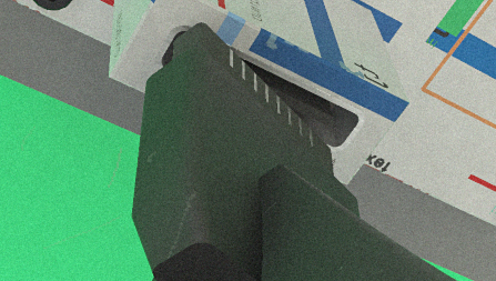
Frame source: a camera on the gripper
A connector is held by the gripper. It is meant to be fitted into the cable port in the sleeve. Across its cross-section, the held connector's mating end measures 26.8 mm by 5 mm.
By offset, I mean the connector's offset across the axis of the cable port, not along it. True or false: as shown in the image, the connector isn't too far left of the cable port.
False

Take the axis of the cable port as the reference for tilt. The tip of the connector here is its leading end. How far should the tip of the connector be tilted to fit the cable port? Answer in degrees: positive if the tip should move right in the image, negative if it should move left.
-5°

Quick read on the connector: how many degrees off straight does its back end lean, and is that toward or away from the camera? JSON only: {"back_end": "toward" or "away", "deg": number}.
{"back_end": "away", "deg": 6}

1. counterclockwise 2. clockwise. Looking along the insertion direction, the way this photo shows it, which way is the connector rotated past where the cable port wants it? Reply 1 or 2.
2
